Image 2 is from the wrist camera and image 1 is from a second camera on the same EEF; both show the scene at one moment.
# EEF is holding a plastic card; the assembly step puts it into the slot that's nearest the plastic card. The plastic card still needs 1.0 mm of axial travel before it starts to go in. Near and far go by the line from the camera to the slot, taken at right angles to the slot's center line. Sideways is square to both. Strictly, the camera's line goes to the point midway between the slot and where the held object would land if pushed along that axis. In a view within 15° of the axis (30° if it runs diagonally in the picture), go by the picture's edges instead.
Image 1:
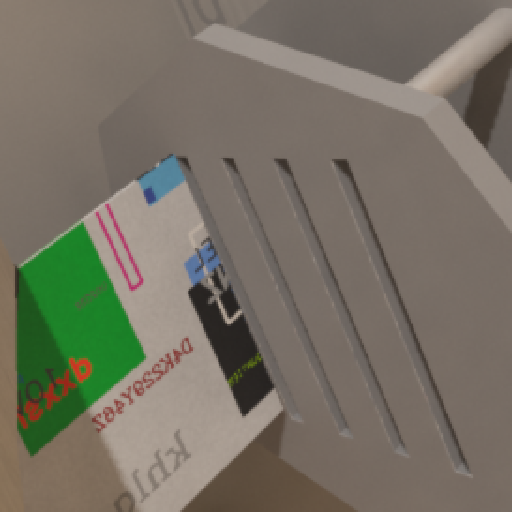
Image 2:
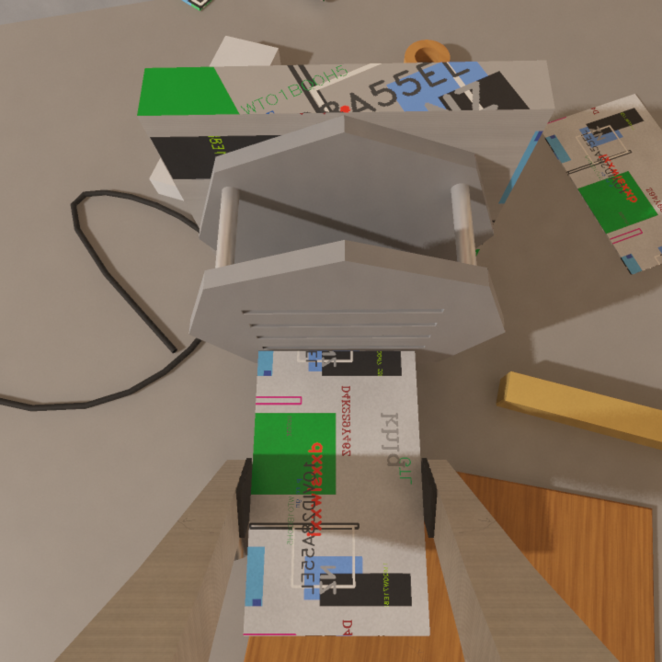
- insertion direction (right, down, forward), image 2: [0.00, -0.95, 0.32]
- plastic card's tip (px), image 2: (336, 350)
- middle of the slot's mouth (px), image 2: (343, 347)
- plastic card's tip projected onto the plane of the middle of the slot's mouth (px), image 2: (336, 347)
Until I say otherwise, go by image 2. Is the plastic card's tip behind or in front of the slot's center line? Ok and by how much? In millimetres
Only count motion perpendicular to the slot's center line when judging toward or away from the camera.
behind, 0.7 mm
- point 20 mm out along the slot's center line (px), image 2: (343, 404)
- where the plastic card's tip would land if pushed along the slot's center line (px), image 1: (233, 282)
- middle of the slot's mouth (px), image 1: (241, 294)
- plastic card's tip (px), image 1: (230, 286)
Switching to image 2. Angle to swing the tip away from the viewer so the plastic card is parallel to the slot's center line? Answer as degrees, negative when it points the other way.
0.0
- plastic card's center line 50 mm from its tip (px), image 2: (336, 503)
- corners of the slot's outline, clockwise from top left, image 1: (175, 157), (185, 157), (302, 422), (291, 418)
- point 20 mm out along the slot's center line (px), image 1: (164, 361)
